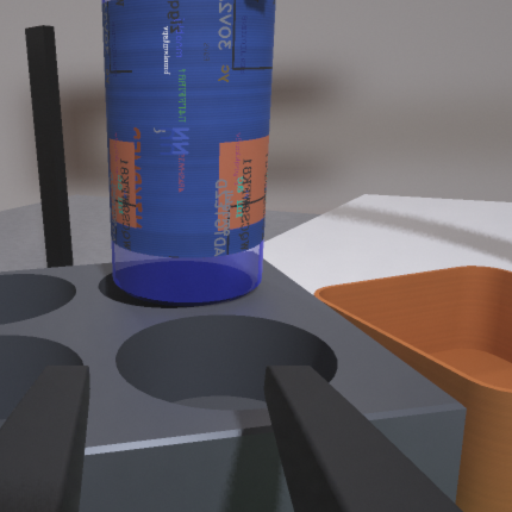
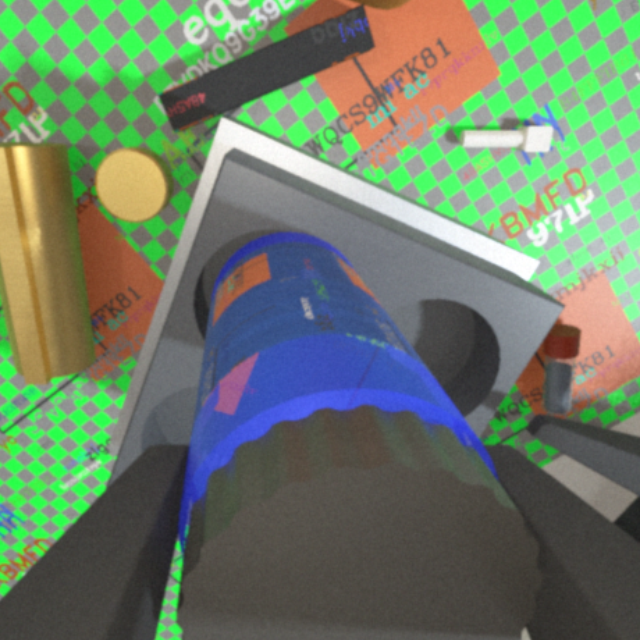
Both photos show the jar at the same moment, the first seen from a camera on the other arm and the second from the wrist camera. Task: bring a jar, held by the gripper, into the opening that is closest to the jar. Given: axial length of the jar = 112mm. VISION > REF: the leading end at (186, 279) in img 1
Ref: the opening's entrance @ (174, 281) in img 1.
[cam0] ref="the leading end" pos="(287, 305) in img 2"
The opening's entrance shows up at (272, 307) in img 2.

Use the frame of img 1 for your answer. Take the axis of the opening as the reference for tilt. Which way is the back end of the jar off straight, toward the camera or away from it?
Toward the camera, by 3°.

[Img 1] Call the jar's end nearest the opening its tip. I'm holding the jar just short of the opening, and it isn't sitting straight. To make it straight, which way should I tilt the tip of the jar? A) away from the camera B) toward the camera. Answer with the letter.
B

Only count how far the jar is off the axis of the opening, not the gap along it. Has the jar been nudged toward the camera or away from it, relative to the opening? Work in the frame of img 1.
Toward it

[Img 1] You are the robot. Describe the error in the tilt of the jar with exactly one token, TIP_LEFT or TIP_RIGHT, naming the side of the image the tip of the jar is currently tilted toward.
TIP_LEFT

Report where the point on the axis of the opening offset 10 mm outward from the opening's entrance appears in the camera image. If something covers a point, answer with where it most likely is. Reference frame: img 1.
(173, 251)

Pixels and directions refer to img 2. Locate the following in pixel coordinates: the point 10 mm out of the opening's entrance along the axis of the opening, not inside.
(271, 318)

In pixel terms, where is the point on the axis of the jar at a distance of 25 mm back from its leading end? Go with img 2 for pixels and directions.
(294, 335)

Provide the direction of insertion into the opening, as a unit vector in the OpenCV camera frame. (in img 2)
[-0.03, -0.40, 0.92]

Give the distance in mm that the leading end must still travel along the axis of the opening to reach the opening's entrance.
1.4 mm

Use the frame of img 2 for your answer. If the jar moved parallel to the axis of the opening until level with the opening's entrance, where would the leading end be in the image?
(286, 303)

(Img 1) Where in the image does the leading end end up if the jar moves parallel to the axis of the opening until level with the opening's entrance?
(186, 284)
